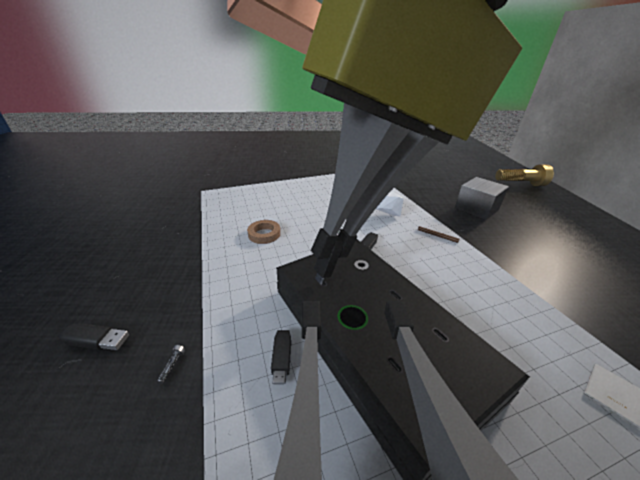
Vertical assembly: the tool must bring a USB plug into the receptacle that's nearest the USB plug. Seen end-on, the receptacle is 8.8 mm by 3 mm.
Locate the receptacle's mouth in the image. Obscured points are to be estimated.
(321, 281)

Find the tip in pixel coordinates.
(319, 281)

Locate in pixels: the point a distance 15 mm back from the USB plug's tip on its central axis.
(325, 263)

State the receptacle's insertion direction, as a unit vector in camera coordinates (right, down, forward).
[0.00, 0.83, 0.56]

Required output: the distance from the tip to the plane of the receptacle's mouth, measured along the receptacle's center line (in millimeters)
4.3 mm

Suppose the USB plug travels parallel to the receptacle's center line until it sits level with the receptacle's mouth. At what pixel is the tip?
(318, 285)

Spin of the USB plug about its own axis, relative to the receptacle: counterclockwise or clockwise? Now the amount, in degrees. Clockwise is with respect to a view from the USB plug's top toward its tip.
Unclear from this view: probably between 3° clockwise and 27° counterclockwise. A closer look or another angle would help.

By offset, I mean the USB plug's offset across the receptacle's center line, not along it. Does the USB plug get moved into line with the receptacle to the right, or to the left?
right

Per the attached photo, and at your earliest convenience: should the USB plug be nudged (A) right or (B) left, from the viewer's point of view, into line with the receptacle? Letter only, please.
A

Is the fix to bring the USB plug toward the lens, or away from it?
Away from the lens, 4.3 mm.

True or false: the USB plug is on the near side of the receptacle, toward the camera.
True

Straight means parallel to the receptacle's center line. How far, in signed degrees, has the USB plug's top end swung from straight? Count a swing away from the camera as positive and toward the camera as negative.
+12°

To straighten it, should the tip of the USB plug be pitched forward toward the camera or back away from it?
The tip should be pitched back away from the camera.

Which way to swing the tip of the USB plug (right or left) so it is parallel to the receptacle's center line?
right

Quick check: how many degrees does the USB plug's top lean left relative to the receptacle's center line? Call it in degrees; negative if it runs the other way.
-17
